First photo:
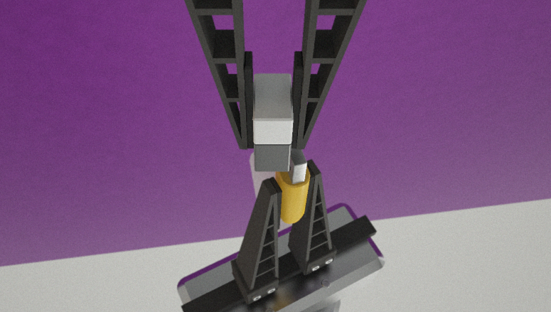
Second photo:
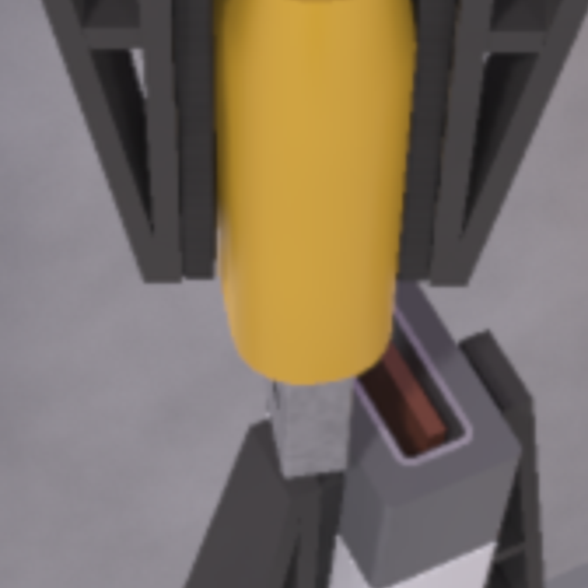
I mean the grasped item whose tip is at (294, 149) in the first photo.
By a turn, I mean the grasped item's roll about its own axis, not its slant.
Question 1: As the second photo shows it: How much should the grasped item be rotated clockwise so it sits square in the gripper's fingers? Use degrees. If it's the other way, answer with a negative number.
10.5
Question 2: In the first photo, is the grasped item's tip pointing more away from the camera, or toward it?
toward
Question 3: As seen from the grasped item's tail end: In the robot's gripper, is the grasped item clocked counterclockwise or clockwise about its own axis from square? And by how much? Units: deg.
10.5 degrees counterclockwise
